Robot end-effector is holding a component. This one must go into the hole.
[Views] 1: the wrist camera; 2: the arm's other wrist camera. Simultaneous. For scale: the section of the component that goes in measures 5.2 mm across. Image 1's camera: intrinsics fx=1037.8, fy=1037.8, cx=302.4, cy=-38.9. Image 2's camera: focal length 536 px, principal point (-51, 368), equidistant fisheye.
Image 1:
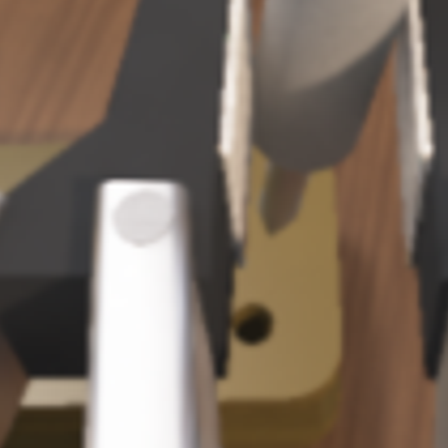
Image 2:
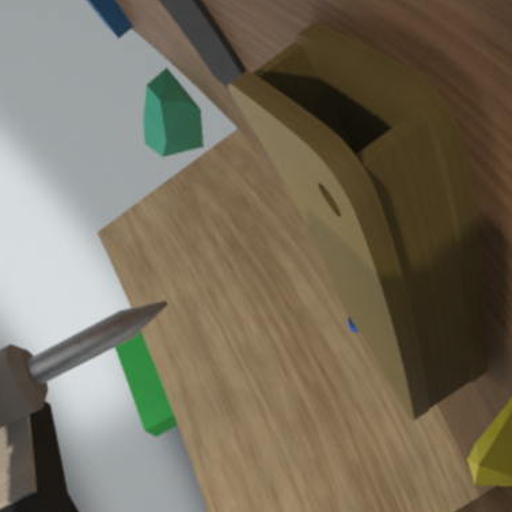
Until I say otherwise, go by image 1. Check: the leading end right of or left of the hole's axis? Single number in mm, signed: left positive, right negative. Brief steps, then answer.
Leading end at (270, 234), hole at (252, 324)
Gap along the axis ≈ 34.2 mm
Pushed straight in, it lands at (279, 342)
Its miss has a component of 24.9 px right
Scale that way ≈ 6.42 px/mm
Offset = 24.9 / 6.42 = 3.9 mm
=> -3.9

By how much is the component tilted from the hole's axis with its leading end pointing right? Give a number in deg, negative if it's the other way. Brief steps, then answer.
Leading end at (270, 234)
30 mm back along its center line: (304, 113)
If it were straight, that would be at (259, 101)
The difference has a component of 43.3 px right
At about 9.12 px/mm, that's 43.3 / 9.12 = 4.7 mm
Its rear end leans asin(4.7 / 30) = 9° that way, so its leading end points left
=> -9

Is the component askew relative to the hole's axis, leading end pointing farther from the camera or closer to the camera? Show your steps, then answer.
Leading end at (270, 234)
30 mm back along its center line: (304, 113)
If it were straight, that would be at (259, 101)
The difference has a component of 14.1 px closer to the camera
At about 7.55 px/mm, that's 14.1 / 7.55 = 1.9 mm
Its rear end leans asin(1.9 / 30) = 4° that way, so its leading end points farther from the camera
=> farther

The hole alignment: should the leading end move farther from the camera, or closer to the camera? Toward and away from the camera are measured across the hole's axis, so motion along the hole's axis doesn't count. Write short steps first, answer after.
Image 1: leading end at (270, 234), hole at (252, 324)
Image 2: leading end at (166, 302), hole at (329, 199)
Let g be the gap along the axis, d the offset away from image 1's camera, and s the offset to the right in image 1
s ≈ 3.9 mm
In image 1 it looks 10.6 mm out along the axis: 0.41 g + 0.91 d - 0.03 s = 10.6
In image 2 it looks 32.7 mm out along the axis: 0.98 g + 0.15 d - 0.11 s = 32.7
Solving: g = 34.4 mm, d = -3.7 mm
=> farther
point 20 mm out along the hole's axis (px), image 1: (245, 264)
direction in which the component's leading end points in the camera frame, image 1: [-0.15, 0.64, 0.75]
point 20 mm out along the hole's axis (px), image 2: (239, 262)
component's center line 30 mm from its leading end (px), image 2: (19, 379)
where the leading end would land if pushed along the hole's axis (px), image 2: (330, 191)

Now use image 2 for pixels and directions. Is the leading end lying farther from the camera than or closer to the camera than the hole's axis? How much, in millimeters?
closer, 5.1 mm

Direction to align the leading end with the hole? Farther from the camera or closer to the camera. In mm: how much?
farther, 5.1 mm
